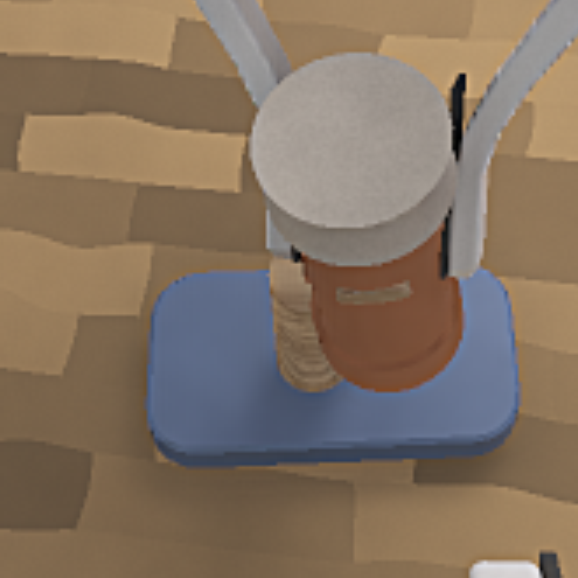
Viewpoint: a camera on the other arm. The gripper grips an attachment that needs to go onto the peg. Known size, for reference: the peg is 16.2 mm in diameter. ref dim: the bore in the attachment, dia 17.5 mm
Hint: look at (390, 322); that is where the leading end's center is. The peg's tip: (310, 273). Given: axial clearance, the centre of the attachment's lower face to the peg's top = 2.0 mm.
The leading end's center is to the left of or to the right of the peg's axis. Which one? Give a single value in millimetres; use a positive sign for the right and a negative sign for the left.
+15.3
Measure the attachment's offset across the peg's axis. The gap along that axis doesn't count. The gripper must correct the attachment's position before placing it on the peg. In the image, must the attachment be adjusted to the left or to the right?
To the left
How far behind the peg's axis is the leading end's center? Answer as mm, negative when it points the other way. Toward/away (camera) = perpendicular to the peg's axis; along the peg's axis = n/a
-11.2
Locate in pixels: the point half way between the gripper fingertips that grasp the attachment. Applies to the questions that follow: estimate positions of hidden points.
(374, 260)
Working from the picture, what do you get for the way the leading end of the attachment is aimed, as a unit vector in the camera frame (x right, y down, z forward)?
[0.08, 0.60, 0.80]
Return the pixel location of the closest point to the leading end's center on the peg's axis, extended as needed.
(310, 269)
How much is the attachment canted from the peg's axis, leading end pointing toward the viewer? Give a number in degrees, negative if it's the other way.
-1
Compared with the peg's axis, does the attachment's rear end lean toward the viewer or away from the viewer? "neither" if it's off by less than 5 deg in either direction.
neither
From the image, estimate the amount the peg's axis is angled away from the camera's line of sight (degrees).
27 deg
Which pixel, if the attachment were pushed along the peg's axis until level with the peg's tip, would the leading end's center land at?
(390, 327)
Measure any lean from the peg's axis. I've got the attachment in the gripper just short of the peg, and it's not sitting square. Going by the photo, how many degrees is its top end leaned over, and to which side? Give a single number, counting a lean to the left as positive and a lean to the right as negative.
6°
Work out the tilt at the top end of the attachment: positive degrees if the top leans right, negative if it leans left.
-6°
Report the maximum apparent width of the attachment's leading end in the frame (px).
147 px
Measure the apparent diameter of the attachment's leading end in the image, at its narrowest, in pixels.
136 px
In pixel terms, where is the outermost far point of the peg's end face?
(311, 236)
